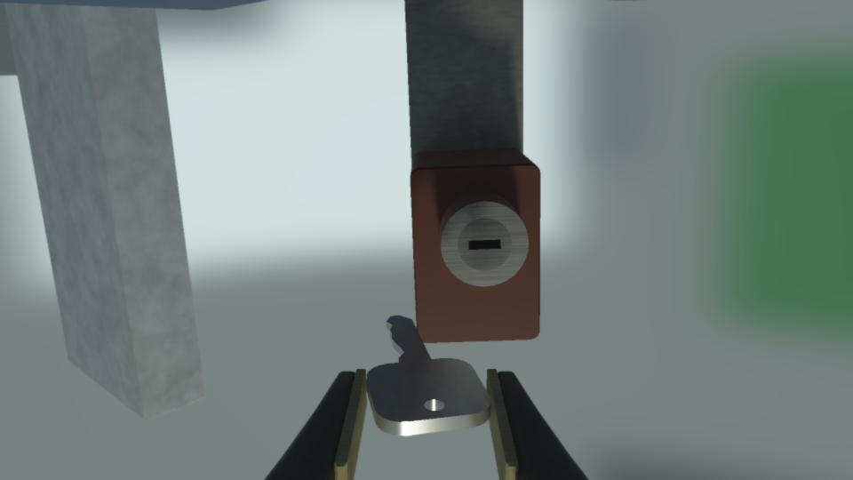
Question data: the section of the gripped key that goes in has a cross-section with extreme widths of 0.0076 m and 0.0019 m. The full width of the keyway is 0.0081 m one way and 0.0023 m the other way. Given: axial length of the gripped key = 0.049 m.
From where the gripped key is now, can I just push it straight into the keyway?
Not yet. Tilt the gripped key's back end 12° to the left and 4° toward the viewer, pivoting on its tip. Turn it 2° anticlockwise, as seen from its back end. Shift the gripped key 23.7 mm to the right and 17.7 mm toward the viewer. Then guide it straight in.
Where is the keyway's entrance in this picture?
[484, 244]
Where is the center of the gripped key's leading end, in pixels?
[395, 319]
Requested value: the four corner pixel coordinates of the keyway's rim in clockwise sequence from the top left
[468, 240], [500, 239], [500, 248], [468, 249]
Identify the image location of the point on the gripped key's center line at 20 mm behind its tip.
[410, 354]
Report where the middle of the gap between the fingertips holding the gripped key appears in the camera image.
[426, 386]
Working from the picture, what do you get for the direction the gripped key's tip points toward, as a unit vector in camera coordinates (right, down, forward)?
[-0.22, -0.30, 0.93]
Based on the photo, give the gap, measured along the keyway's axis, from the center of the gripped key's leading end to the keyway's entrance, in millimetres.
1.5
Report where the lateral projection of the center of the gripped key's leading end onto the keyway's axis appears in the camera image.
[485, 246]
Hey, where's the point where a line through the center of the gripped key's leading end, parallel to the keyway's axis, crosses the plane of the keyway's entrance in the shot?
[395, 316]
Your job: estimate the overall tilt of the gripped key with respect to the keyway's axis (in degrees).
13
